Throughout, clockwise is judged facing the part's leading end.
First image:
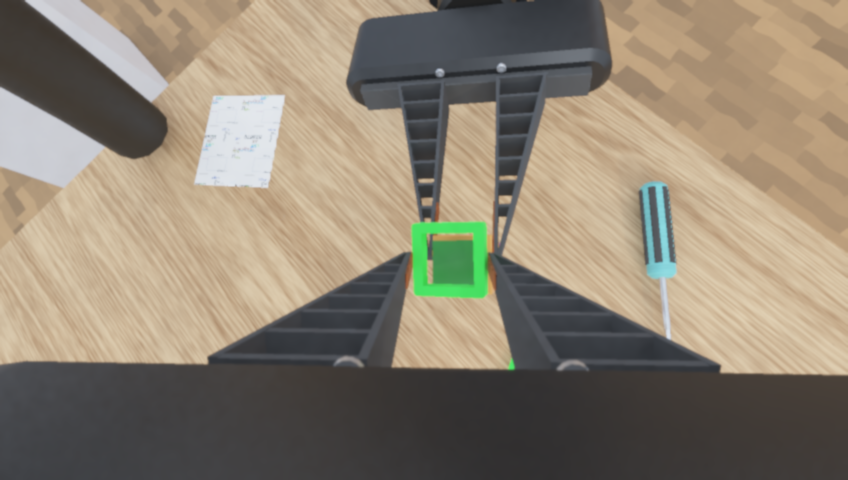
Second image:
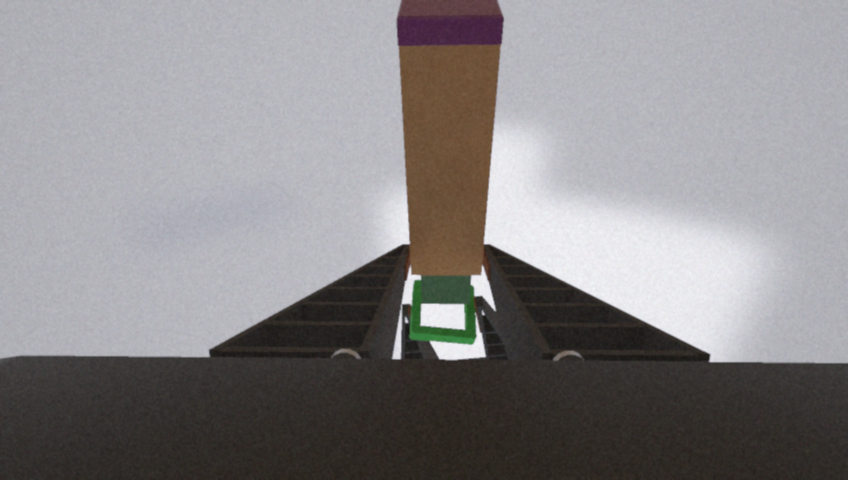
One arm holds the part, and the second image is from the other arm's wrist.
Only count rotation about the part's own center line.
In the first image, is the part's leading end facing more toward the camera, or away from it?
Away
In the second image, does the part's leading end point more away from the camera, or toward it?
Toward
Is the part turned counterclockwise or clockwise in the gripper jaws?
Clockwise
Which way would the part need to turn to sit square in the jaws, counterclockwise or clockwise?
Counterclockwise
